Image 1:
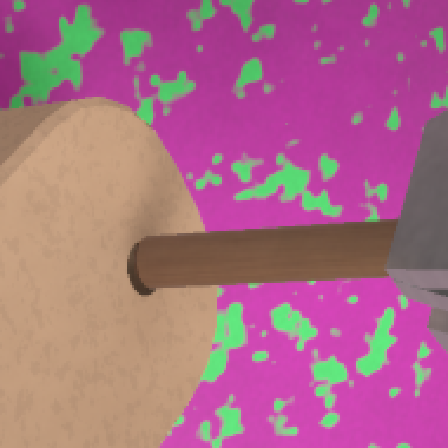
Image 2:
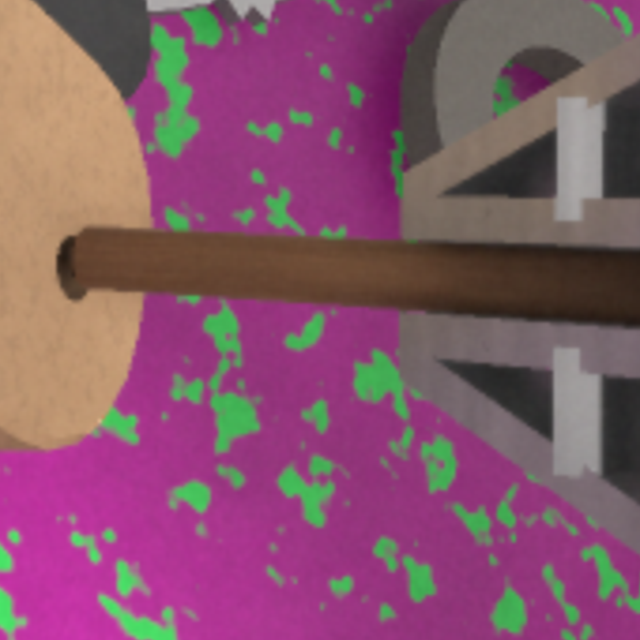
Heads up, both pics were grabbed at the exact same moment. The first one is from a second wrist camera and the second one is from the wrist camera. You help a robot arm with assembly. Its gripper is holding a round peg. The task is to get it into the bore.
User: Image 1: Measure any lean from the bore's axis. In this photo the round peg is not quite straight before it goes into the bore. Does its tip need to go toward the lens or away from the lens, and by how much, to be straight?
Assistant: Away from the lens, 7°
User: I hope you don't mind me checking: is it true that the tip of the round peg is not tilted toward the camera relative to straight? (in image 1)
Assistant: No
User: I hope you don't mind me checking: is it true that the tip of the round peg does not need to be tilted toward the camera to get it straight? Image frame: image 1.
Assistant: Yes
